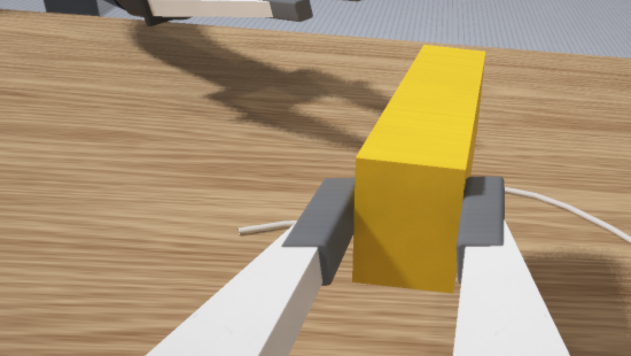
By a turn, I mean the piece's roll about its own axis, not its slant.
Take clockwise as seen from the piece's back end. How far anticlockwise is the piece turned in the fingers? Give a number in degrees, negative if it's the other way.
-7

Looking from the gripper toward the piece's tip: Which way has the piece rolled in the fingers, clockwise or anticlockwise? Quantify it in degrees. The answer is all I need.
7 deg clockwise

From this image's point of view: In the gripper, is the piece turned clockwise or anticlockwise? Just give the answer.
Clockwise

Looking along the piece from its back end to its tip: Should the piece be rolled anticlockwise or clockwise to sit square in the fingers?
Anticlockwise
